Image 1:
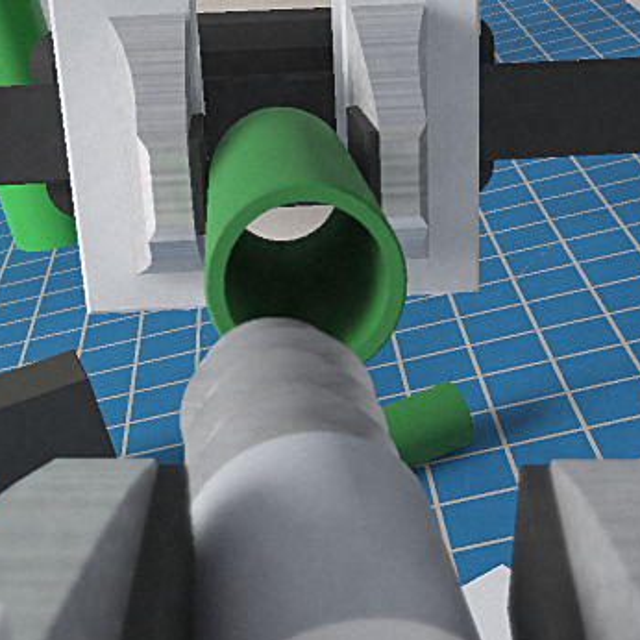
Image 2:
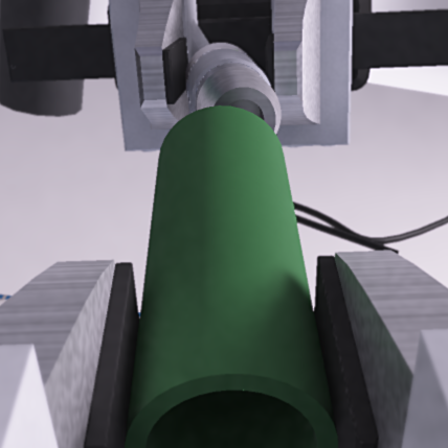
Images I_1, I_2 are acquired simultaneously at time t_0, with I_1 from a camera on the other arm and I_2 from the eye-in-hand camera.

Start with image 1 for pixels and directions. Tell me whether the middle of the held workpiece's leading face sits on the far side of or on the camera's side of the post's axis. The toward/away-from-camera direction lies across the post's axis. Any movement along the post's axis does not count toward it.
far side
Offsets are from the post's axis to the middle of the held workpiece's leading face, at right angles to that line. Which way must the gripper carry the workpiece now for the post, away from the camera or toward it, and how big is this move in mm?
Toward the camera, 3 mm.
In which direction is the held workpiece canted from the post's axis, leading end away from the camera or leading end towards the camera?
towards
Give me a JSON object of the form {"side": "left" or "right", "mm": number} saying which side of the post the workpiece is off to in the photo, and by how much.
{"side": "right", "mm": 5}
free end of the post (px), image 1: [272, 385]
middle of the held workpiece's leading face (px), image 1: [306, 285]
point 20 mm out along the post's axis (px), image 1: [243, 265]
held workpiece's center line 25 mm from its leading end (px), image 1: [292, 226]
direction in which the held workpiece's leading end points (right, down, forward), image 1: [0.10, 0.42, -0.90]
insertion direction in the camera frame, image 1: [0.17, 0.59, -0.79]
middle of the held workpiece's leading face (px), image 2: [221, 165]
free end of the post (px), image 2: [243, 121]
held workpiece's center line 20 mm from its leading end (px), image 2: [224, 244]
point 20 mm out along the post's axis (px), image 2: [259, 149]
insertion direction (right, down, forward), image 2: [-0.10, -0.42, 0.90]
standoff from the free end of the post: 19 mm
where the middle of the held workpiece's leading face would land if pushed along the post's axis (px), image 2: [211, 135]
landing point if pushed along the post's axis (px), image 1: [344, 403]
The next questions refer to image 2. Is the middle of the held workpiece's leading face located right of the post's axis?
no
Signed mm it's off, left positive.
5 mm
